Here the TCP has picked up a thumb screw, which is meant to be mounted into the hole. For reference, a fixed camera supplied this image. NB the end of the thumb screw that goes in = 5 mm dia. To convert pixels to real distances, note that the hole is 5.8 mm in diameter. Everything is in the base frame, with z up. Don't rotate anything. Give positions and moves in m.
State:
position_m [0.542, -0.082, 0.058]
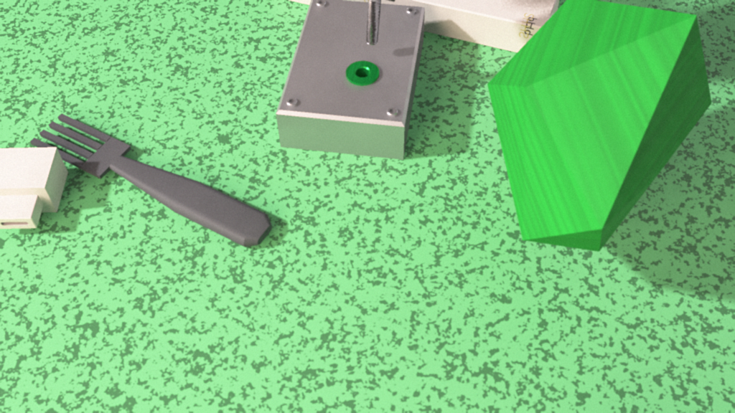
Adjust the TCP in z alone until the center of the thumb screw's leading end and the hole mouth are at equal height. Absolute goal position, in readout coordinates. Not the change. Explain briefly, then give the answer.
Now at [0.542, -0.082, 0.058]
Move by [0.000, 0.000, -0.007]
x: 0.542 + 0.000 = 0.542
y: -0.082 + 0.000 = -0.082
z: 0.058 - 0.007 = 0.051
So: [0.542, -0.082, 0.051]
